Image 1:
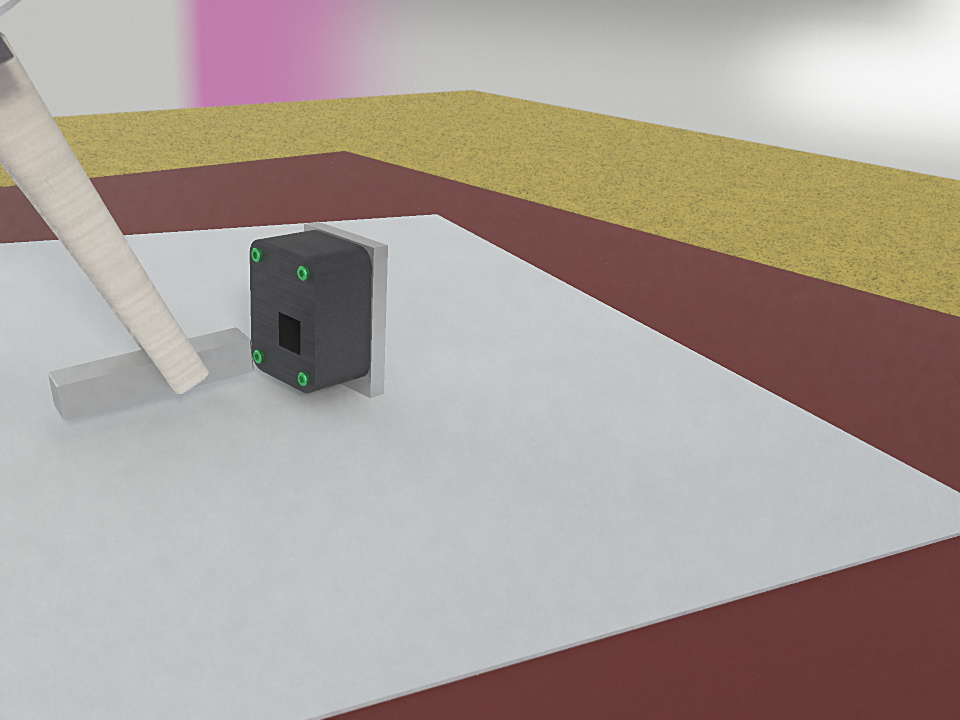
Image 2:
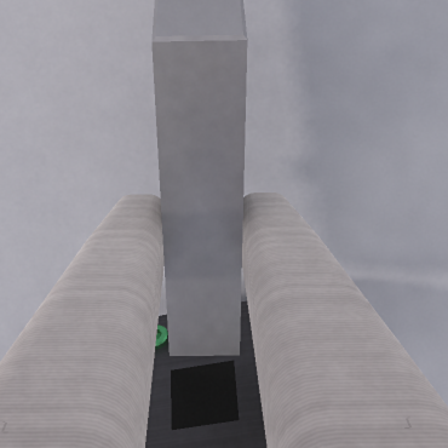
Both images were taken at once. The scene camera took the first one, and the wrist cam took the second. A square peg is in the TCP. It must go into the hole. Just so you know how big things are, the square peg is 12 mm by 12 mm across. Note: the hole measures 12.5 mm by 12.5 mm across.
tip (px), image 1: (245,349)
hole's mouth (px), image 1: (289,333)
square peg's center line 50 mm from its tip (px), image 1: (96,386)
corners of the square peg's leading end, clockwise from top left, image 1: (238,328), (250,339), (253,369), (241,357)
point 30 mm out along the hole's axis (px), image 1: (214,352)
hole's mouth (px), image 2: (203,394)
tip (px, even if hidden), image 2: (204,330)
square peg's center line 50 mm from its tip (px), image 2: (200,94)
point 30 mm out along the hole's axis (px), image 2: (163,300)
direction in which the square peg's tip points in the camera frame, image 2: [0.02, 0.78, 0.62]
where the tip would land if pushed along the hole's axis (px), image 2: (221,375)
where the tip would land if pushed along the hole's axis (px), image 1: (283,339)
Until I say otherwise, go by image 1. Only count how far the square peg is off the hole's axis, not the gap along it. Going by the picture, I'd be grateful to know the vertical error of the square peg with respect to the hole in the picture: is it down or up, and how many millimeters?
Down, 1.5 mm
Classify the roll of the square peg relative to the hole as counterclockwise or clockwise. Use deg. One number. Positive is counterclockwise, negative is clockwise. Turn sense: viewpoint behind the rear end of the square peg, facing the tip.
-1
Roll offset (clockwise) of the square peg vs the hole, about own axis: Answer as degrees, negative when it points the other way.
1
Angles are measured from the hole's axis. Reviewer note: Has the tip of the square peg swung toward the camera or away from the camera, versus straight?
The tip has swung 13° toward the camera.
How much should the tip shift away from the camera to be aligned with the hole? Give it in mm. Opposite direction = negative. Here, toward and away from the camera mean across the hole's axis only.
-4.7
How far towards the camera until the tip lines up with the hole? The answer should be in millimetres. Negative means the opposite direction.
4.7
